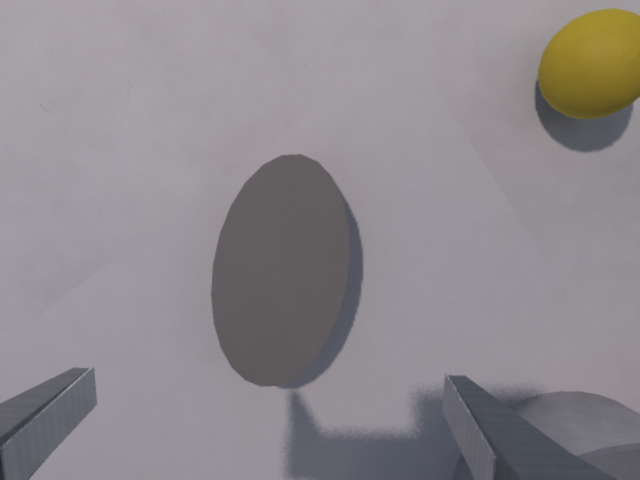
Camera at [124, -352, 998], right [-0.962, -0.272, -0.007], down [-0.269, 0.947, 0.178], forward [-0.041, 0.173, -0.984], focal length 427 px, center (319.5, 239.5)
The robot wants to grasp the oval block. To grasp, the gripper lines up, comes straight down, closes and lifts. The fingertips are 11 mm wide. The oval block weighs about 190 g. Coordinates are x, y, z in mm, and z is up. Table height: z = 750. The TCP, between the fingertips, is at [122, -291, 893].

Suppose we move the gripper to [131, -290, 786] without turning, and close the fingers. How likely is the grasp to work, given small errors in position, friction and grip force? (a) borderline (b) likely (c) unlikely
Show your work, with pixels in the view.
Open fingertips: [187, 275] and [367, 279]
Their height above the table: 36 mm
Way in: clear.
Between the pads: nothing. They close 5 mm short of it.
Answer: c

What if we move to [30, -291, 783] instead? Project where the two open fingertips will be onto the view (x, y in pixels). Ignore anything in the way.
[374, 322] and [549, 325]
